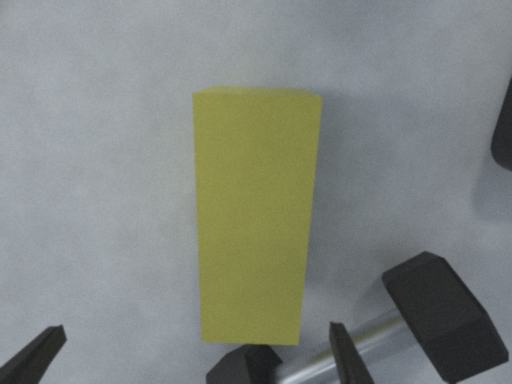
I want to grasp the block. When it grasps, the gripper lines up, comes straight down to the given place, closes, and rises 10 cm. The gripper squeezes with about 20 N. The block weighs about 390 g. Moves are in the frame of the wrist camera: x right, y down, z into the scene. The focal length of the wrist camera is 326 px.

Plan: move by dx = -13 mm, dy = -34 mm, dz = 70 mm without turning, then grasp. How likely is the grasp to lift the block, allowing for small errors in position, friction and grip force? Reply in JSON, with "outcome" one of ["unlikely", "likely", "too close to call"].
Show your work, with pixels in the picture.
Open fingertips: (116, 214) and (276, 211)
Their height above the table: 37 mm
Way in: a finger hits the block at (279, 228).
Answer: {"outcome": "unlikely"}

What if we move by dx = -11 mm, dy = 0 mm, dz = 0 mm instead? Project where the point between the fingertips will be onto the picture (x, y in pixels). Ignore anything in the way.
(163, 330)

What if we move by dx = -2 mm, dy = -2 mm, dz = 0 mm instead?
(188, 324)

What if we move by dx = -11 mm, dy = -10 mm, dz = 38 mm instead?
(186, 271)
